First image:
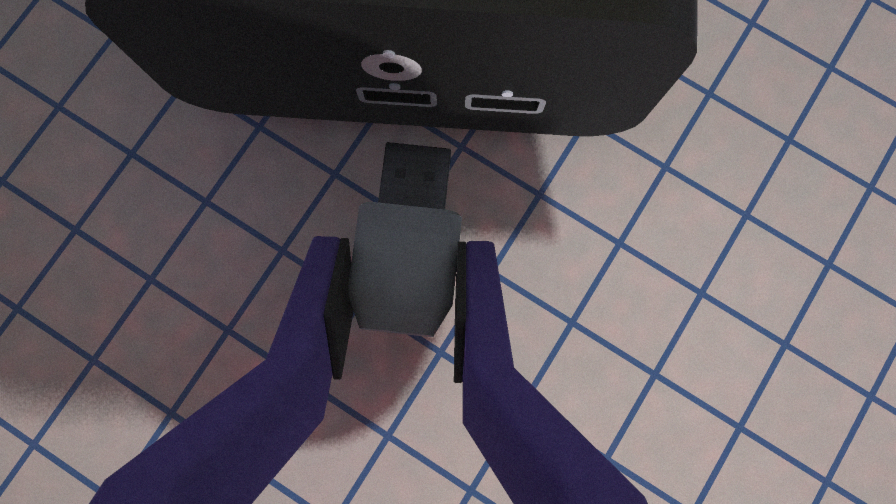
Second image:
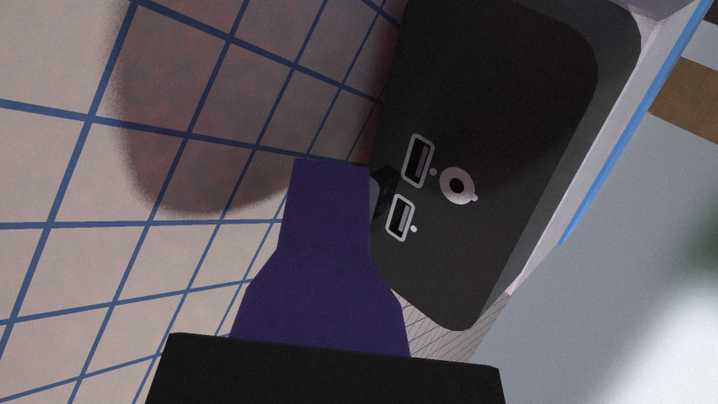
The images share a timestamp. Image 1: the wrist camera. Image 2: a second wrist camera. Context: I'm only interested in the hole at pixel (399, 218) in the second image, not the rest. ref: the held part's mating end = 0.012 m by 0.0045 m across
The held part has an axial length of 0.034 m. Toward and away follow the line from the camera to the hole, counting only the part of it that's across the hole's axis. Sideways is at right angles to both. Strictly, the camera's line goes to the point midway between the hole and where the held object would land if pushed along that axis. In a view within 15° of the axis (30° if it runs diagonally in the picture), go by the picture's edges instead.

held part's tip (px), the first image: [418, 148]
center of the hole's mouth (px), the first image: [504, 104]
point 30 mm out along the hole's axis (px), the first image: [495, 263]
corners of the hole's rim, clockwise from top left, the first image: [471, 96], [540, 101], [536, 111], [470, 107]
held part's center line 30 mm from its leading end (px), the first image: [399, 309]
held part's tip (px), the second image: [388, 187]
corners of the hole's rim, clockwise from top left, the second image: [397, 196], [411, 206], [401, 238], [388, 229]
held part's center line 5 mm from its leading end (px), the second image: [377, 194]
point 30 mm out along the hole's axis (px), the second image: [327, 267]
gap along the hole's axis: 9.4 mm
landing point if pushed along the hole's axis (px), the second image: [410, 174]
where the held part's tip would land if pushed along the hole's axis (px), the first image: [422, 100]

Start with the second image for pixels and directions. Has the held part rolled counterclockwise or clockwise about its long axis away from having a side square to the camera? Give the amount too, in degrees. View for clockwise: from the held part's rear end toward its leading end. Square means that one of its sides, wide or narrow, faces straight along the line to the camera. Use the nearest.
counterclockwise, 34°

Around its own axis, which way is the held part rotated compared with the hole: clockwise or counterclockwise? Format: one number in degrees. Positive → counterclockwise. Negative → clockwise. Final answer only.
0

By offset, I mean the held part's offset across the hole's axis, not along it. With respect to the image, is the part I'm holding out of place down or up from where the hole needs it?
up

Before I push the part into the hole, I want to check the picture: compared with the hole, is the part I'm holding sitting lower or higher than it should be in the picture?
higher

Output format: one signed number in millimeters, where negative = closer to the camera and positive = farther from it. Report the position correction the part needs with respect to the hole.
12.7

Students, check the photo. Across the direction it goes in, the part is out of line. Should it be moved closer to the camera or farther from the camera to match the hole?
Farther

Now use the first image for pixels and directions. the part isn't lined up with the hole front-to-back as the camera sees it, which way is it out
back, away from the camera
